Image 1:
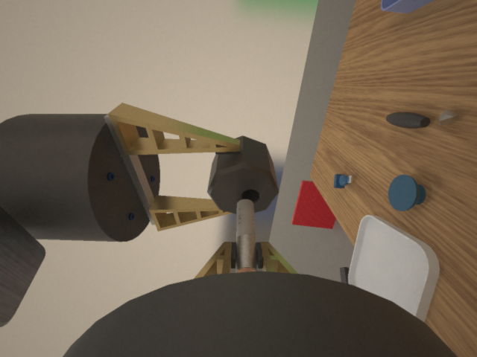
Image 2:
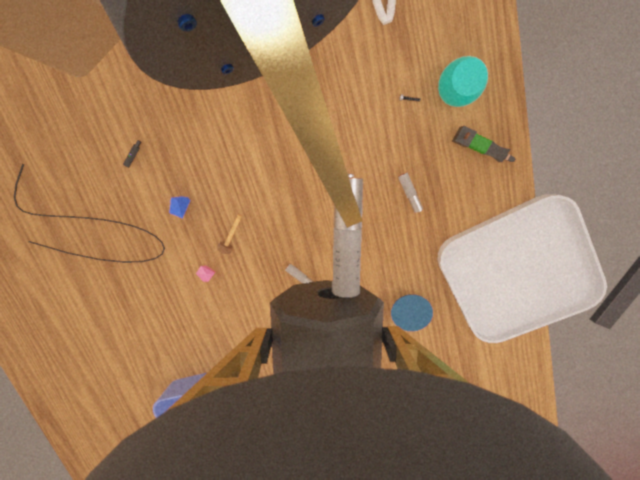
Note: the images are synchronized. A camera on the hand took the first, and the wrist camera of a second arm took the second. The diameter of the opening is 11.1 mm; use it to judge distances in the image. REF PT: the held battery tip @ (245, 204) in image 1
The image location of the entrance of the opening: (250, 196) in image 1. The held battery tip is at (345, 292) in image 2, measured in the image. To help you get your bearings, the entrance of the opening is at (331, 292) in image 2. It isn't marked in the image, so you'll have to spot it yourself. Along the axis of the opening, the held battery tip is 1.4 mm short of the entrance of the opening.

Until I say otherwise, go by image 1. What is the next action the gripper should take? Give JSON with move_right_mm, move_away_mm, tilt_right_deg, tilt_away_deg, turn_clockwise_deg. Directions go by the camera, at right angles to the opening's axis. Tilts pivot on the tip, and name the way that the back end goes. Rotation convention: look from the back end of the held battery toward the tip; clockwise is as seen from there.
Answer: {"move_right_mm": 3.6, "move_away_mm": -5.4, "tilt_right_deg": 0, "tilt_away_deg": -1, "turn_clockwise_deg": 0}
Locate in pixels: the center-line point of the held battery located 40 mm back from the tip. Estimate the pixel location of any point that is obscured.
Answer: (246, 265)
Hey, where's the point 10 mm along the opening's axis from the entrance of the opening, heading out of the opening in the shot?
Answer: (251, 208)
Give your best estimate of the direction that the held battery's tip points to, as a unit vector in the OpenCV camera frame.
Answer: [0.01, -0.65, 0.76]
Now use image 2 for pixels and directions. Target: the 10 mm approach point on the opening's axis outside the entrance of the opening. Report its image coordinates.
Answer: (331, 269)
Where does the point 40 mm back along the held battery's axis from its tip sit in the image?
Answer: (348, 189)
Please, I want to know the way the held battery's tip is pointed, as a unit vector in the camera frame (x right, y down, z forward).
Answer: [0.00, 0.98, 0.21]
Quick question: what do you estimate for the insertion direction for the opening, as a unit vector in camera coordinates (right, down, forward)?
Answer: [0.01, 0.98, 0.21]
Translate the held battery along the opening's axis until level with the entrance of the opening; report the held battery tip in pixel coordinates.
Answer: (345, 295)
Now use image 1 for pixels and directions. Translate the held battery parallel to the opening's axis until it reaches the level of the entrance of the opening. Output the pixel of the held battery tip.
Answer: (245, 202)
